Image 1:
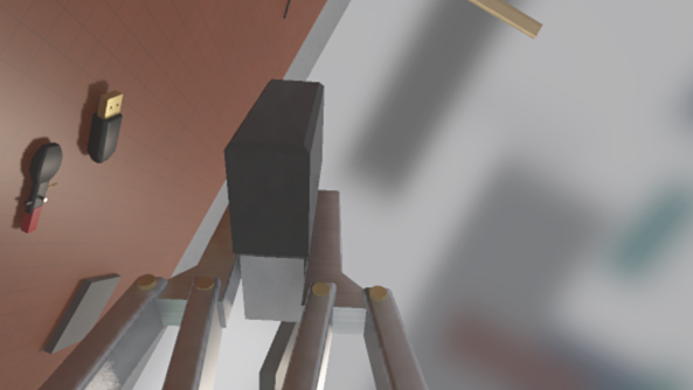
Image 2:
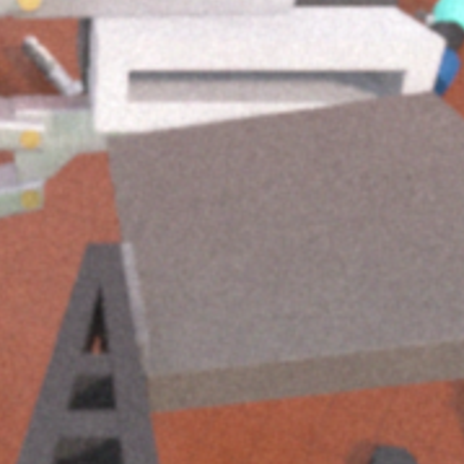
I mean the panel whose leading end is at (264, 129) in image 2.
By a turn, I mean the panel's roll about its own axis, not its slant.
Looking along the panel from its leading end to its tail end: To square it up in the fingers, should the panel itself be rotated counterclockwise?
yes
